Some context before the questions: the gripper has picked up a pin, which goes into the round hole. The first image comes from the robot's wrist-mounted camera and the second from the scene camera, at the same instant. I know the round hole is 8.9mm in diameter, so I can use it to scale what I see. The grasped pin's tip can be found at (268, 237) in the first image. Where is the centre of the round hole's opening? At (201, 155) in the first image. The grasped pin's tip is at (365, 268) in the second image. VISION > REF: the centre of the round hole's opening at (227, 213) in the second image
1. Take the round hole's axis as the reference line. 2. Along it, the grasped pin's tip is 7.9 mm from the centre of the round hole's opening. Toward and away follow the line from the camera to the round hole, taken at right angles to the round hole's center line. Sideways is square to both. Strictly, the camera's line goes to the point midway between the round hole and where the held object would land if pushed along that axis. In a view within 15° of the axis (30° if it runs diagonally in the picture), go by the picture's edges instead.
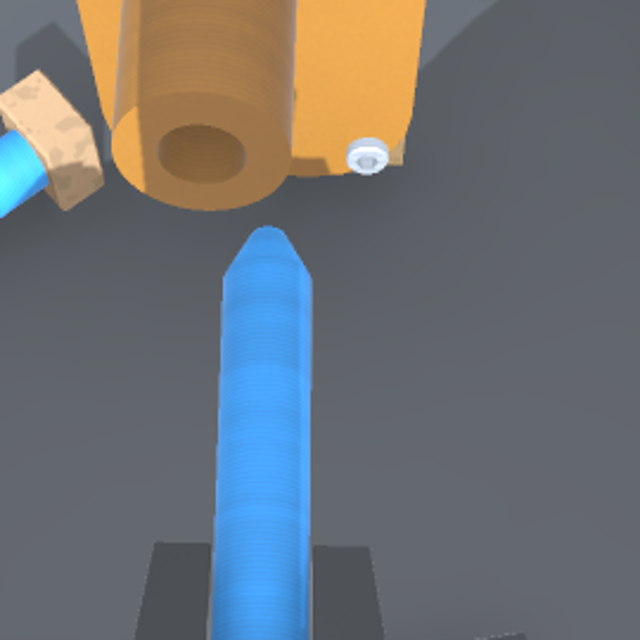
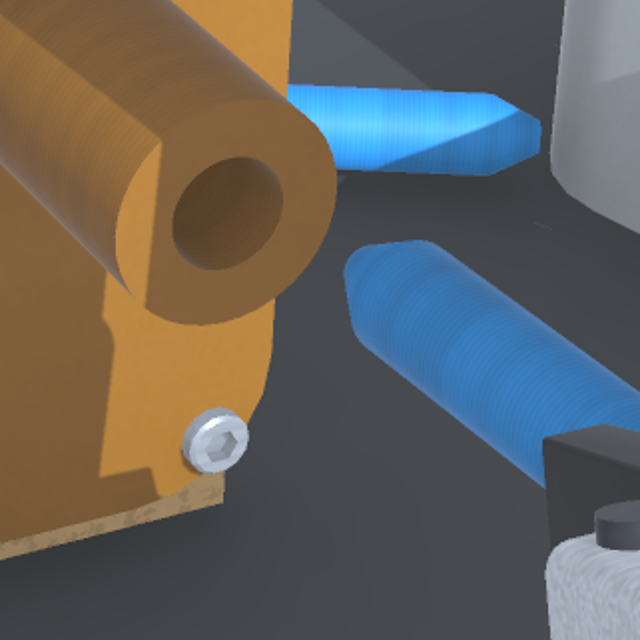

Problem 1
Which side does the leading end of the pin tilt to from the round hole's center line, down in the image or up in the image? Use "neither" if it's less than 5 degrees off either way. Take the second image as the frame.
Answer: neither
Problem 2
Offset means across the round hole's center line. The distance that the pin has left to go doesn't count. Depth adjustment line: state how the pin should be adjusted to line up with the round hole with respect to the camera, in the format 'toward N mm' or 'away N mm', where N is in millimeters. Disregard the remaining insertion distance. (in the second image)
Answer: toward 6.0 mm
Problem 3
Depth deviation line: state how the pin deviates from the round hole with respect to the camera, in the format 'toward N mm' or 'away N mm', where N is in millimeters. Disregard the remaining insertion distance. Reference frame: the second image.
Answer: away 6.0 mm
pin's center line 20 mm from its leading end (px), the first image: (264, 418)
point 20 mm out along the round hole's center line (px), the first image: (191, 337)
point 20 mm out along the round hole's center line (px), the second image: (369, 345)
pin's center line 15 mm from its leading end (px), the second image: (480, 356)
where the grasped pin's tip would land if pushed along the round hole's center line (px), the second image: (310, 218)
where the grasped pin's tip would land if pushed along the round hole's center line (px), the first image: (271, 168)
